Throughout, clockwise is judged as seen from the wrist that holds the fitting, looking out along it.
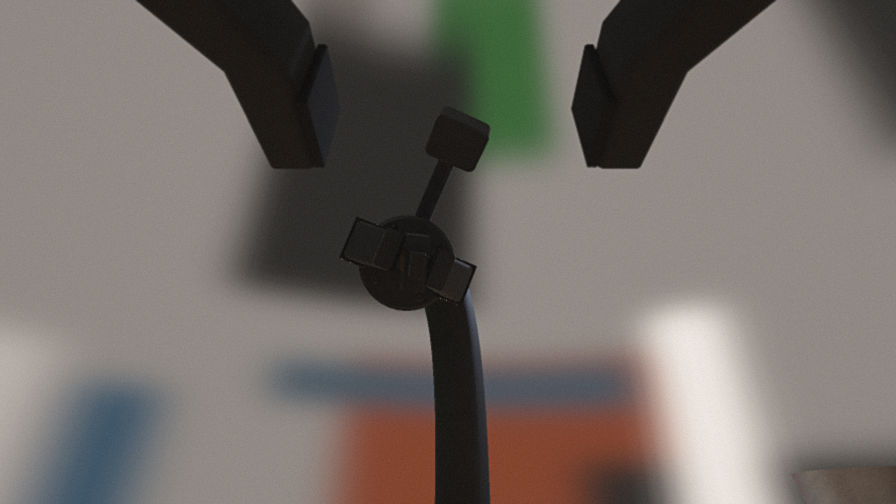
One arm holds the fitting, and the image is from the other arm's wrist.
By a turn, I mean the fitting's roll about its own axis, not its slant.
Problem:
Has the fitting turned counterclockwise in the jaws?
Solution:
No

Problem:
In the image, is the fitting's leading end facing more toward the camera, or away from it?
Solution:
Toward

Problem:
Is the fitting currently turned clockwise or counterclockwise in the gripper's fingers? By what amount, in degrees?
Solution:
Clockwise, 16°
